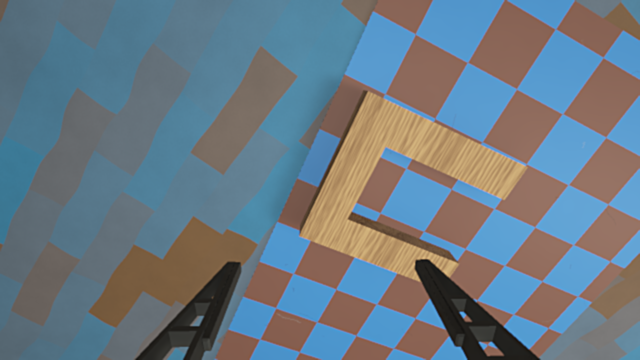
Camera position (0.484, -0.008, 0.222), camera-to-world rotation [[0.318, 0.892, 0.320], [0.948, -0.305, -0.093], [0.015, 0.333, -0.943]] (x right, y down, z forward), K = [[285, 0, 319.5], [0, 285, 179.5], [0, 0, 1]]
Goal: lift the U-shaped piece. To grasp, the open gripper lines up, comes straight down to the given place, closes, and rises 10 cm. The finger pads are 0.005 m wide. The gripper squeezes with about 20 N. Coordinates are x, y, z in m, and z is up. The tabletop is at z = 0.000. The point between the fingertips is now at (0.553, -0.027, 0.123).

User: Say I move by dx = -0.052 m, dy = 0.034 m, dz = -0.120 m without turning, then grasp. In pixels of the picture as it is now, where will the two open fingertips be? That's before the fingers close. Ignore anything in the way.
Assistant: (295, 96) and (392, 95)

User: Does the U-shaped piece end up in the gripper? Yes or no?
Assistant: No

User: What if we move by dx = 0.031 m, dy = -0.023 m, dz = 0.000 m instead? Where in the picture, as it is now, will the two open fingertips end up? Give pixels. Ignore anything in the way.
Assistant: (222, 334) and (380, 331)

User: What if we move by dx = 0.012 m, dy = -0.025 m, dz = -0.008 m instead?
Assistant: (206, 292) and (361, 289)

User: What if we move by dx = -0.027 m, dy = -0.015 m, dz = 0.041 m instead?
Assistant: (101, 298) and (385, 294)

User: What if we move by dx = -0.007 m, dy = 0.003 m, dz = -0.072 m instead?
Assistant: (268, 186) and (379, 185)

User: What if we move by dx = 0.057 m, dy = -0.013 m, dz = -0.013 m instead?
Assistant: (269, 345) and (405, 342)

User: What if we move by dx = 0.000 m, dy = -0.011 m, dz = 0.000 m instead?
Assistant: (216, 273) and (388, 270)

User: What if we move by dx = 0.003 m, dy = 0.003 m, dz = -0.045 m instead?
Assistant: (267, 219) and (394, 218)

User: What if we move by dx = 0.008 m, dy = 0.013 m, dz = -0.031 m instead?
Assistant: (285, 233) and (422, 232)
